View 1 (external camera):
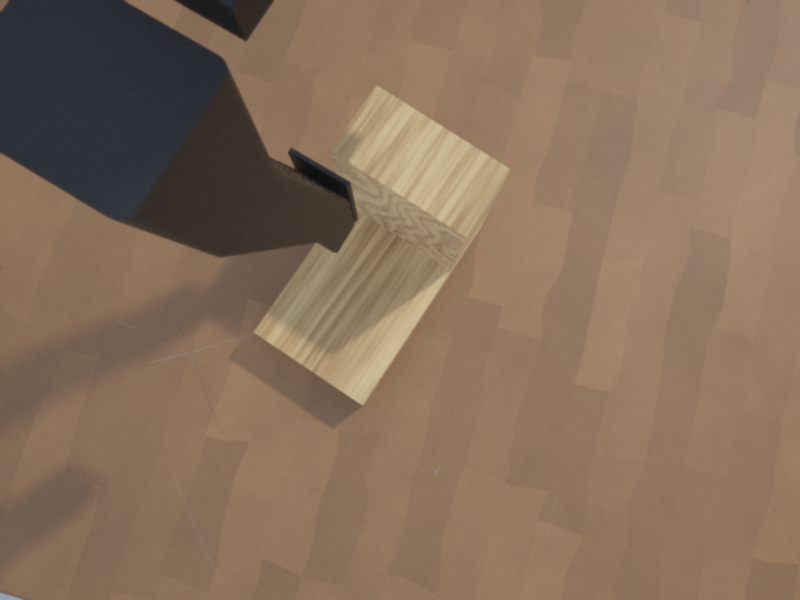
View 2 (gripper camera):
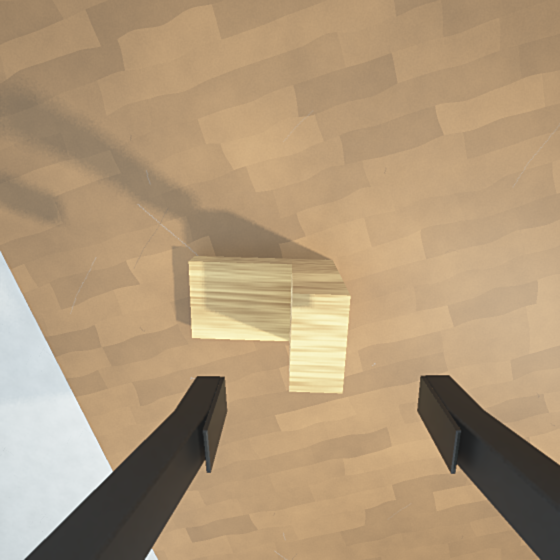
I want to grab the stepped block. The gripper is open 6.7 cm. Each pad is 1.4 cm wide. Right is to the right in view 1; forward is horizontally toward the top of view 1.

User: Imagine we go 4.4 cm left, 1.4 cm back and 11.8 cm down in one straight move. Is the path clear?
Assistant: No
